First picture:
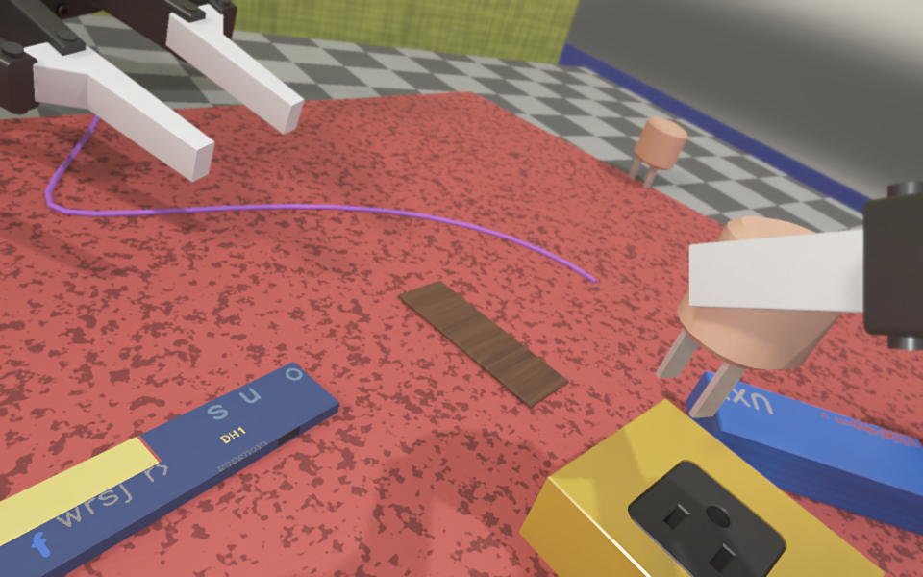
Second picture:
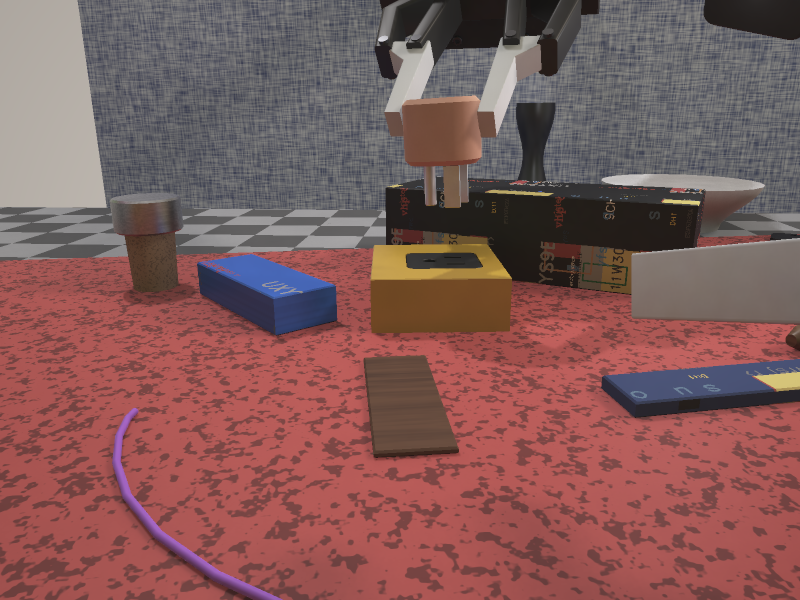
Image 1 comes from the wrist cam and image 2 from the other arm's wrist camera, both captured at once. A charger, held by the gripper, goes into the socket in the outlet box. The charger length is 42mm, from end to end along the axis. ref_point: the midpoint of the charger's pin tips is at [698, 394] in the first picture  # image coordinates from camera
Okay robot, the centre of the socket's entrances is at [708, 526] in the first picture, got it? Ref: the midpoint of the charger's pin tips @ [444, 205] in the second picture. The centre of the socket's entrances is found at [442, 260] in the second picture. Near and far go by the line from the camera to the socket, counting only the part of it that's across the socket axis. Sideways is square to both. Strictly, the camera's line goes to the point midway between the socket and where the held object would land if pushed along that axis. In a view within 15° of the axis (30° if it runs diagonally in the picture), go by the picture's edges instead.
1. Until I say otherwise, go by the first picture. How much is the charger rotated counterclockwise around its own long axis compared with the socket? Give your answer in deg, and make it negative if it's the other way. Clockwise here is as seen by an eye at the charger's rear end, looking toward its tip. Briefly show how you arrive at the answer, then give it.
Across its tip, its midline runs from [679, 374] to [718, 417]
Matched to the socket, that would run from [673, 375] to [724, 415]
So it's rolled about 21° clockwise
Answer: -21
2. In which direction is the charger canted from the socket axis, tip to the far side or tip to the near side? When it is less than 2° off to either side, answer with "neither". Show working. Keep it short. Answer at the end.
If it were straight, the charger would be seen about 58° from end-on
It's seen about 61° from end-on
Its rear end leans 61 - 58 = 3° to the far side, so its tip points to the near side
Answer: Near side
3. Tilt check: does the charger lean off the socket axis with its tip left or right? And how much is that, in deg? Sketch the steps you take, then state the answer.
Tip at [698, 394]
20 mm back along its center line: [743, 328]
If it were straight, that would be at [741, 329]
The difference has a component of 0.7 px right
At about 4.99 px/mm, that's 0.7 / 4.99 = 0.1 mm
Its rear end leans asin(0.1 / 20) = 0° that way
Answer: 0°
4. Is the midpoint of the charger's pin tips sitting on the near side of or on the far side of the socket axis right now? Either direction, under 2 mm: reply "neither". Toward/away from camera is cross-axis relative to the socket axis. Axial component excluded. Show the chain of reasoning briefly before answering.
The first picture: tip at [698, 394], socket at [708, 526]
The second picture: tip at [444, 205], socket at [442, 260]
Let g be the gap along the axis, d the offset away from the first picture's camera, and s the offset to the right in the first picture
s ≈ -18.3 mm
In the first picture it looks 22.1 mm out along the axis: 0.76 g + 0.65 d + 0.05 s = 22.1
In the second picture it looks 0.6 mm across the axis (right is positive): -0.98 d - 0.2 s = 0.6
Solving: g = 27.6 mm, d = 3.1 mm
Answer: Far side
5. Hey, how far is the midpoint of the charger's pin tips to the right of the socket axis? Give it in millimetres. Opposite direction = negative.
-18.3
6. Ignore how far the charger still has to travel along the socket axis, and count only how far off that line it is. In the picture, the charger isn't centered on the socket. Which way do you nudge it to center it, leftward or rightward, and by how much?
Rightward, 18.3 mm
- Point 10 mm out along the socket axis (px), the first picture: [728, 501]
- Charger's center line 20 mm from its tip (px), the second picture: [442, 155]
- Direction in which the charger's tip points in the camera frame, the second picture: [0.06, 0.95, 0.29]
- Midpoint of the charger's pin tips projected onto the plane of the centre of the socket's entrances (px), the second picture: [443, 270]
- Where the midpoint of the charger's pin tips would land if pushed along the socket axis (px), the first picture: [648, 470]
